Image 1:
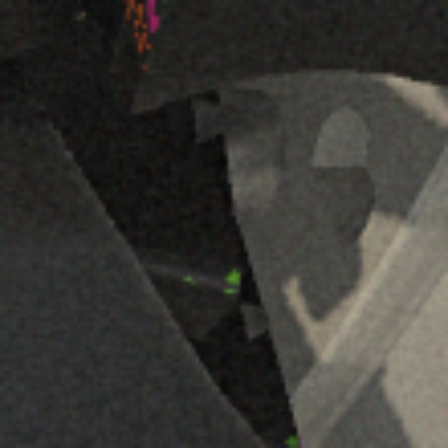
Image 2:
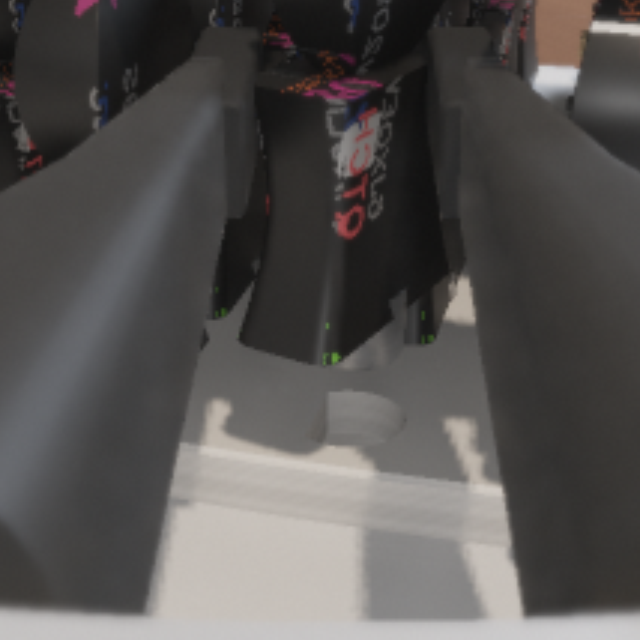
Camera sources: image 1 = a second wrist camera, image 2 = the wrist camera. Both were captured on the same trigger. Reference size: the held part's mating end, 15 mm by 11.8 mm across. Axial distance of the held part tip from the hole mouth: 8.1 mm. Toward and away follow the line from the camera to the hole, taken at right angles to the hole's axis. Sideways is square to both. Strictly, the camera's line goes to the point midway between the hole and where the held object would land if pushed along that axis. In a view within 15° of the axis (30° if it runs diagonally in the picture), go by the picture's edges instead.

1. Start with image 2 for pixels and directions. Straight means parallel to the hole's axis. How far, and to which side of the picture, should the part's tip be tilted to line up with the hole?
2° to the right

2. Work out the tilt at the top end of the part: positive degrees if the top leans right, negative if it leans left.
+2°
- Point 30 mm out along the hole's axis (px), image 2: [353, 214]
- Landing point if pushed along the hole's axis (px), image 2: [347, 399]
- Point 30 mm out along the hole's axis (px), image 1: [72, 179]

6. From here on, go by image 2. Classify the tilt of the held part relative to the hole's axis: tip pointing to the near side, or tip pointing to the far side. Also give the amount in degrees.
Near side, 2 degrees

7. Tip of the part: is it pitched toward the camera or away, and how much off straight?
Toward, 2°
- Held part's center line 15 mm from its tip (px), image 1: [128, 150]

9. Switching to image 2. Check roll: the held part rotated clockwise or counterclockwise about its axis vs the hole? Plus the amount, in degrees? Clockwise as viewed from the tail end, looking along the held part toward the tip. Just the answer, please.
Clockwise, 14 degrees
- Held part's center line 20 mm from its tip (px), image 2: [356, 212]
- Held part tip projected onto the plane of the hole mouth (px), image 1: [323, 155]
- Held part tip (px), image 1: [258, 156]
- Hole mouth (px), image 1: [341, 178]
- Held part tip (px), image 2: [348, 348]

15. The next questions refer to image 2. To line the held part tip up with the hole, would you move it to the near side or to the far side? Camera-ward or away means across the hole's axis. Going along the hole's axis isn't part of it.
Near side

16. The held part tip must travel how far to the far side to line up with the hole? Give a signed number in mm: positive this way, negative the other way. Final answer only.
-5
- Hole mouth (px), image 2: [349, 418]

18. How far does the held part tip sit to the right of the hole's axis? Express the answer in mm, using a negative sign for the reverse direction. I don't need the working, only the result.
0

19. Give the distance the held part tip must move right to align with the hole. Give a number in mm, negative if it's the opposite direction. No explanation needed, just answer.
0
